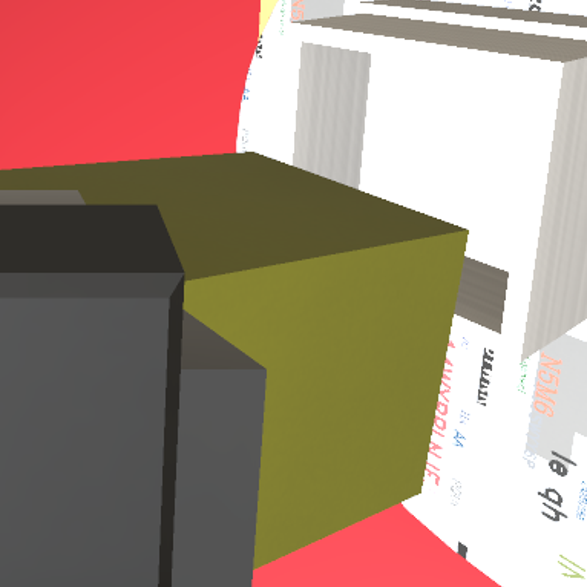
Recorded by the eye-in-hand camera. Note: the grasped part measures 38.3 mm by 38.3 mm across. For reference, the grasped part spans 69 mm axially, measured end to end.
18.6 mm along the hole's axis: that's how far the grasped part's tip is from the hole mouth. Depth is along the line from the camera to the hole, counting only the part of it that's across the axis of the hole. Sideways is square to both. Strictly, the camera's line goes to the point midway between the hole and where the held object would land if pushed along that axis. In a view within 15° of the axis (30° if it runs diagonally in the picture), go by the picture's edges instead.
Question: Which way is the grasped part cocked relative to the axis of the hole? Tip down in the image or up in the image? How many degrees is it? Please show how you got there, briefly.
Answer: Tip at (332, 301)
20 mm back along its center line: (240, 322)
If it were straight, that would be at (245, 340)
The difference has a component of 18.9 px up in the image
At about 7.58 px/mm, that's 18.9 / 7.58 = 2.5 mm
Its tail end leans asin(2.5 / 20) = 7° that way, so its tip points down in the image
Final answer: down, 7 degrees
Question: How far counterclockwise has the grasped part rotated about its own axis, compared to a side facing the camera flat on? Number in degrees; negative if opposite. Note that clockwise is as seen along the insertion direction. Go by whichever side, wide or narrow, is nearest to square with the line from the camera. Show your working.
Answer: Across its tip, its midline runs from (316, 406) to (350, 192)
Square to the camera, that would run from (375, 425) to (294, 191)
So it's rolled about 35° clockwise
Final answer: -35
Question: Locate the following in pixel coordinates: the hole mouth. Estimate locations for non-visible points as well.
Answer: (391, 173)
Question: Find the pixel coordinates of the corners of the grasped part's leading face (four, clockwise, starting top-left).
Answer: (262, 159), (464, 234), (419, 477), (235, 351)
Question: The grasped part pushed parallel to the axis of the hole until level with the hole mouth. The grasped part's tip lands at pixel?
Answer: (400, 271)
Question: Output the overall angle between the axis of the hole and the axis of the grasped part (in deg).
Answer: 7 degrees
